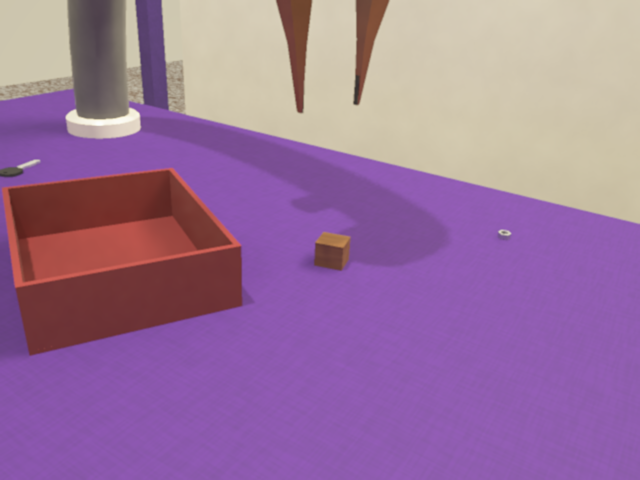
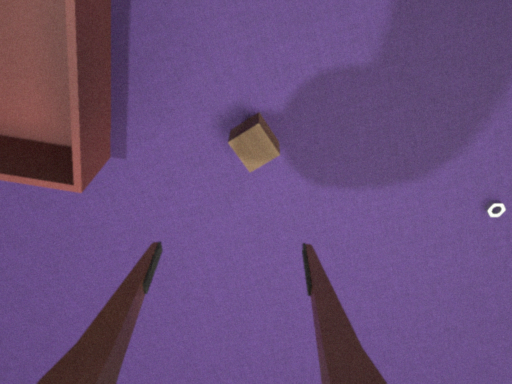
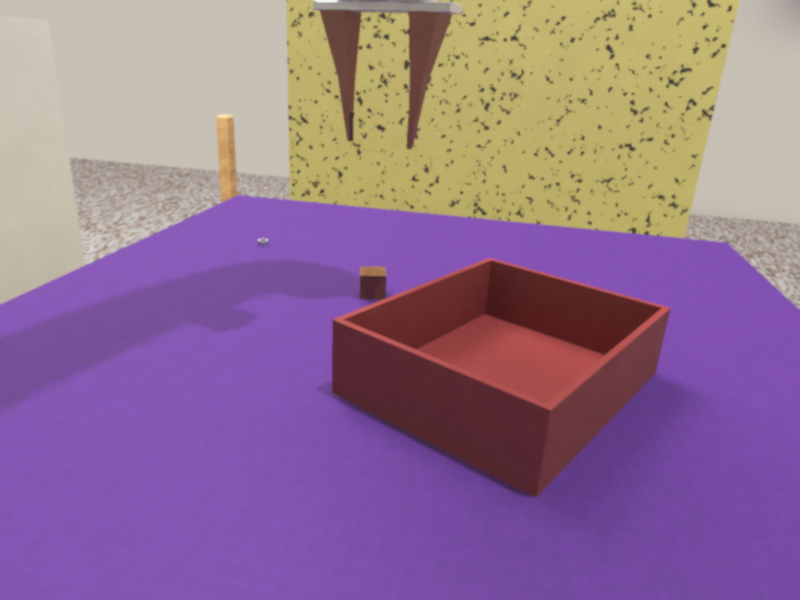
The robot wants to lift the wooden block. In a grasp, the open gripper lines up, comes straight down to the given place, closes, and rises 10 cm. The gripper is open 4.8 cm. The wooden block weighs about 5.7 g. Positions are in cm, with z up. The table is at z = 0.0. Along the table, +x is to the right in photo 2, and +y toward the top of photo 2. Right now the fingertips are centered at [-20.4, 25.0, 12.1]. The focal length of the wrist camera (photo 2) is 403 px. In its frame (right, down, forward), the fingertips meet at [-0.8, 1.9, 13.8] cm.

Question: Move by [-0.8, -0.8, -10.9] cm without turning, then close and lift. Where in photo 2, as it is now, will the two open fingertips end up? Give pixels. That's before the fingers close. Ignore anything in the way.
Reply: [191, 144] and [273, 145]

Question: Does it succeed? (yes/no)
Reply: no
